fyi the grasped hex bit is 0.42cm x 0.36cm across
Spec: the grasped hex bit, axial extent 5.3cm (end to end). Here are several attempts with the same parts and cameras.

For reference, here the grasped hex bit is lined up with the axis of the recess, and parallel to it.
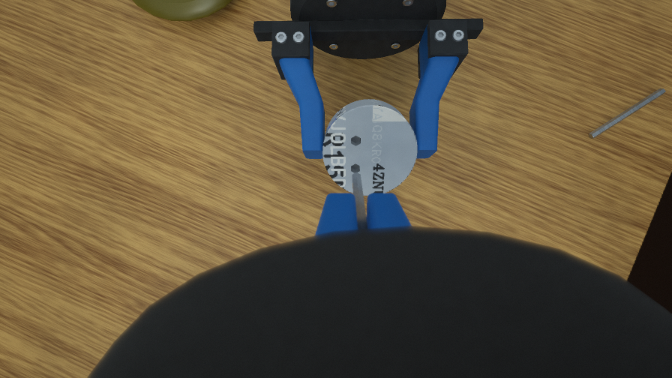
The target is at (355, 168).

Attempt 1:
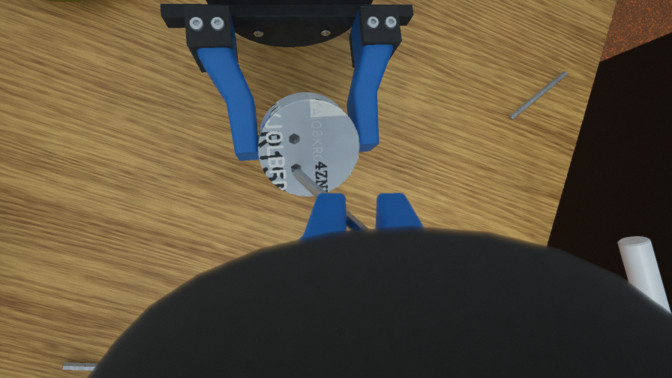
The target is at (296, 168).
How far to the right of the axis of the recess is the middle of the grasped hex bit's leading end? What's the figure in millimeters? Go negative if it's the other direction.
-0.1
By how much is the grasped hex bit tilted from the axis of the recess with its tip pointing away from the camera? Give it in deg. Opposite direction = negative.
-7
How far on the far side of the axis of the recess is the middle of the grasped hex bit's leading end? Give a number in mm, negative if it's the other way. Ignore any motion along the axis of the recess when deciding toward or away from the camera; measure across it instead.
0.0
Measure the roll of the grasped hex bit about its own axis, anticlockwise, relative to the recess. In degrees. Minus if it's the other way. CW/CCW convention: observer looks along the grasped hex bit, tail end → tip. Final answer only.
22
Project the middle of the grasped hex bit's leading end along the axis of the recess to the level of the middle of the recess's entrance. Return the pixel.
(295, 168)

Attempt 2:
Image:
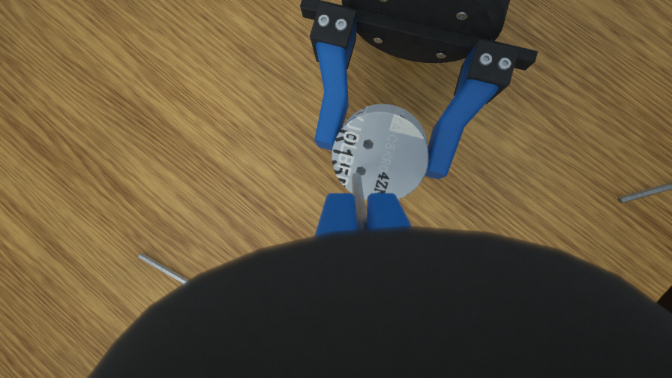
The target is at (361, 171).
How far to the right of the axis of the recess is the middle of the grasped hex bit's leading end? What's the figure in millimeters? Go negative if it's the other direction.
-1.2
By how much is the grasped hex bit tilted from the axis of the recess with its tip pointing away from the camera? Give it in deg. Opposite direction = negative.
5
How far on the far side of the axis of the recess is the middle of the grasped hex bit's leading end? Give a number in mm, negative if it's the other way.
-0.4
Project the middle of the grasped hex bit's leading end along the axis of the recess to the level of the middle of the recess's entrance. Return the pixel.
(358, 169)

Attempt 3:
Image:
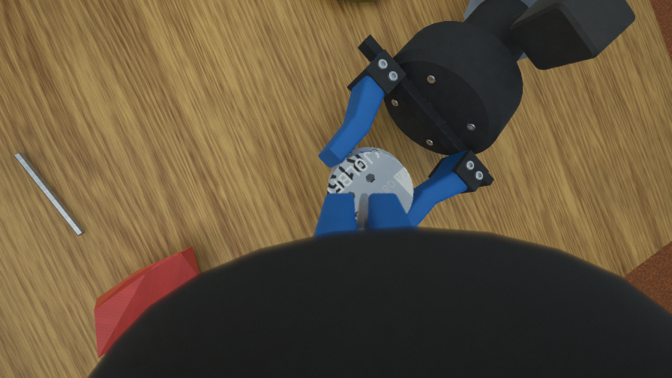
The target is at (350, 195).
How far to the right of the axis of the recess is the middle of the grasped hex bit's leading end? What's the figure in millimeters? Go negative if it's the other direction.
6.1
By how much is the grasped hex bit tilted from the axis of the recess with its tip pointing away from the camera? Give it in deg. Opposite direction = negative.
7
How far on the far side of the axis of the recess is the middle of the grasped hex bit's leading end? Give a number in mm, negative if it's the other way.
-3.6
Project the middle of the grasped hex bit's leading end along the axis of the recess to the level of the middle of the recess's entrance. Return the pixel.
(361, 186)

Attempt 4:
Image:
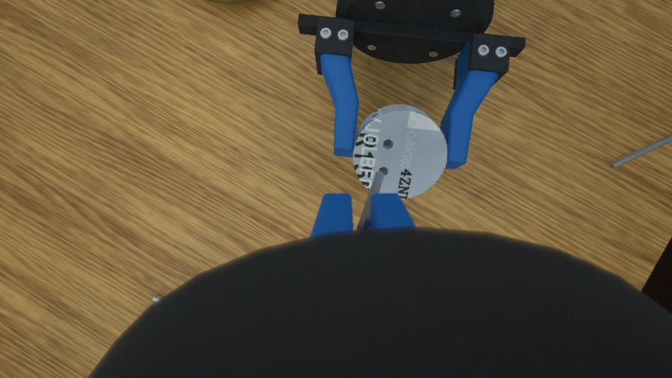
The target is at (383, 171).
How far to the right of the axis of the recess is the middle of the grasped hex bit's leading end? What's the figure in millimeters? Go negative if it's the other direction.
-1.8
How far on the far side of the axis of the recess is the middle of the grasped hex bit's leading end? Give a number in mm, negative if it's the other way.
-3.5
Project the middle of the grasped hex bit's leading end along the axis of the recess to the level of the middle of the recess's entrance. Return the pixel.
(378, 165)
